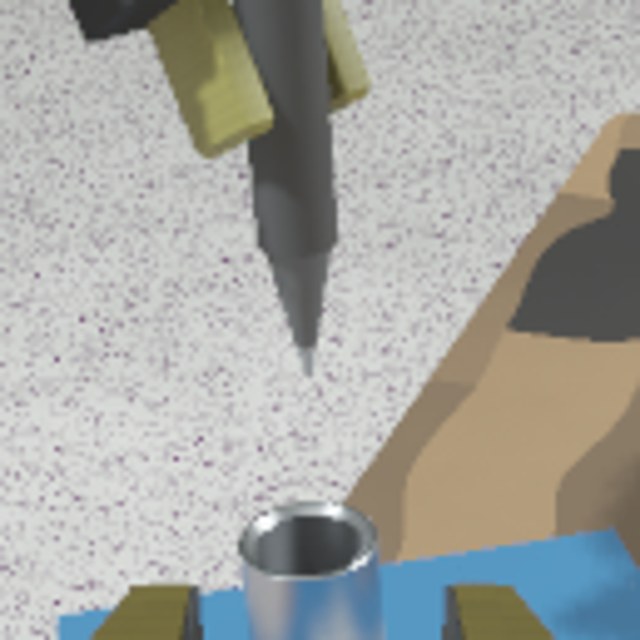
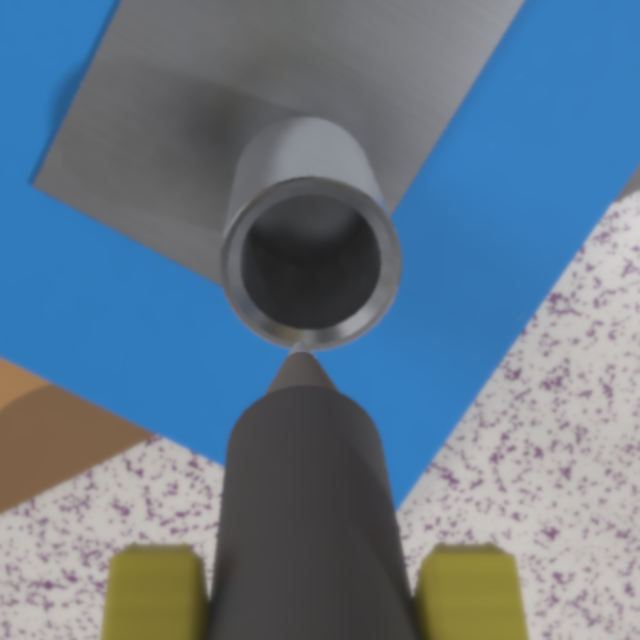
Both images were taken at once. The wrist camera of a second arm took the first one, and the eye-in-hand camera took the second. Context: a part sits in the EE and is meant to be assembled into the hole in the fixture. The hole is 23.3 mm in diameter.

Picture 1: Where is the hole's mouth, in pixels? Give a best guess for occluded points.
(308, 538)
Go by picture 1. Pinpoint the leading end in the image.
(308, 375)
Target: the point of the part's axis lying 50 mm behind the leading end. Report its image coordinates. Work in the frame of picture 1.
(288, 131)
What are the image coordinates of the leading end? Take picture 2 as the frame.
(300, 347)
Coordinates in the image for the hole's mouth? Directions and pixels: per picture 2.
(310, 267)
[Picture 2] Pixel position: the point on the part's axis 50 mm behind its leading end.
(309, 585)
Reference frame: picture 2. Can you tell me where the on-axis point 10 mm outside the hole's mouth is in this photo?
(312, 287)
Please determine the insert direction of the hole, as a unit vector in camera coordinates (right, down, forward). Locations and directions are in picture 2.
[0.00, -0.37, 0.93]
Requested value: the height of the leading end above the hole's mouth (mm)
38.8 mm
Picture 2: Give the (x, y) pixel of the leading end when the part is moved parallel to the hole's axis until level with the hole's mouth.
(295, 256)
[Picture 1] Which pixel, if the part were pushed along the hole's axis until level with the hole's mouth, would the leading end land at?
(322, 536)
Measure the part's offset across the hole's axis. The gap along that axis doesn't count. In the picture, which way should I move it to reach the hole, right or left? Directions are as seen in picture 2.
right
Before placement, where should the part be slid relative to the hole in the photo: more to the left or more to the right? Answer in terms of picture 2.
It should be slid more to the right.
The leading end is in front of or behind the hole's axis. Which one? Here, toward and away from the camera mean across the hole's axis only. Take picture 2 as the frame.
In front
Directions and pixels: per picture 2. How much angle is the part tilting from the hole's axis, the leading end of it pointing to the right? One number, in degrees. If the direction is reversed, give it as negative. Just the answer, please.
0
